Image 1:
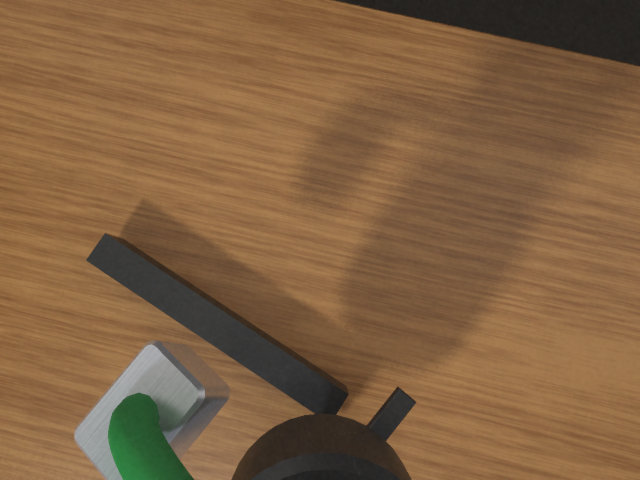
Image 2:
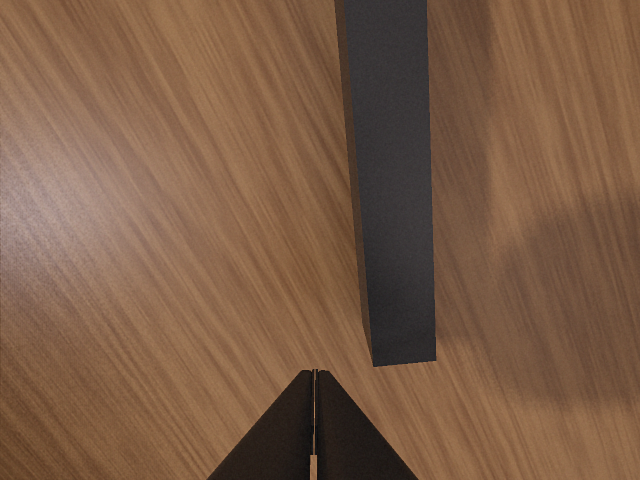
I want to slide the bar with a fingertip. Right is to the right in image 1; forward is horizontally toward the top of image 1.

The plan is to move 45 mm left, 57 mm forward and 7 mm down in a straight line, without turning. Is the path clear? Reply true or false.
false
